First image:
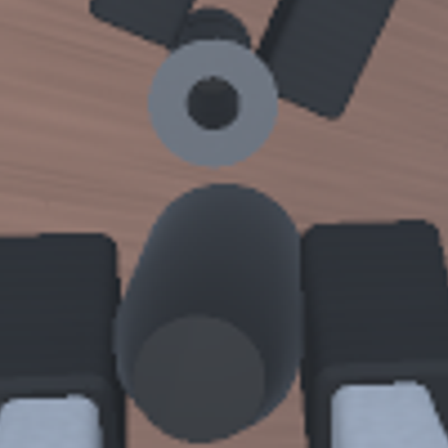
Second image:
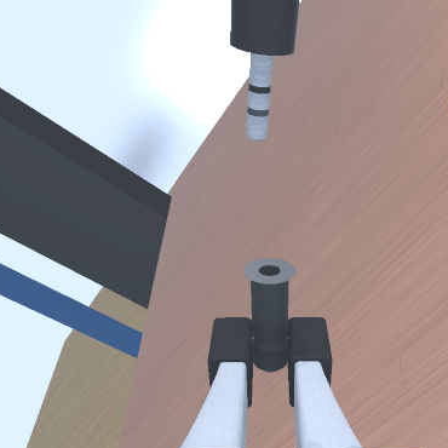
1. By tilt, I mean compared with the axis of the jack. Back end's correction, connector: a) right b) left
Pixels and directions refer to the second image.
b
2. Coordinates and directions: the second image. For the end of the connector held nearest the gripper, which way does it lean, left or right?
right
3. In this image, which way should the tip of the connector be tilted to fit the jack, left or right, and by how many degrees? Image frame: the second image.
Right, 5 degrees
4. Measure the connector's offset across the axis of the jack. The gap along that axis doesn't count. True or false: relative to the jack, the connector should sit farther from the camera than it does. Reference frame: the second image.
False
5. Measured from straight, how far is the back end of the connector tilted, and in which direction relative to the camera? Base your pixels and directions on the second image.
3°, toward the camera
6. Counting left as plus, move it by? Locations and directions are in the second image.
-2 mm
